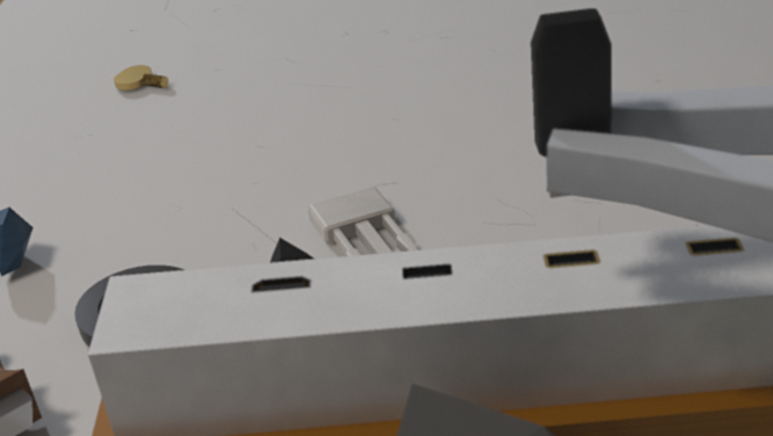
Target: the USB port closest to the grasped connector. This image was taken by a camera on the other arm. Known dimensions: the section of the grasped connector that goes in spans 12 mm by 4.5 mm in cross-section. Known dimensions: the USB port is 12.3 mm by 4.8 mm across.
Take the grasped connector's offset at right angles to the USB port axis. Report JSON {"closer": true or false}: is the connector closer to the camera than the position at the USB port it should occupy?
{"closer": true}

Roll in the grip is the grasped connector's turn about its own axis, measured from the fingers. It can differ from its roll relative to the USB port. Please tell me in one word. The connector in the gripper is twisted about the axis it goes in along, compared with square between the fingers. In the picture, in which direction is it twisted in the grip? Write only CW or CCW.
CCW

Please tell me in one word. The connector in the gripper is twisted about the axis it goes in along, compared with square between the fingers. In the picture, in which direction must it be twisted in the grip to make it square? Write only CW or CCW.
CW

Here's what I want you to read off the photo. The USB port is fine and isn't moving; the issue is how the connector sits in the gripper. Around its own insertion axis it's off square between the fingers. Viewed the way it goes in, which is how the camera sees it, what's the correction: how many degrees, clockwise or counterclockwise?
20.6 degrees clockwise

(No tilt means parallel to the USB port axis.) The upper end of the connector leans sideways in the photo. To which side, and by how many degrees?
Left, 2.0°

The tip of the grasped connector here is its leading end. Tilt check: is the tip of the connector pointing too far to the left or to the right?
right
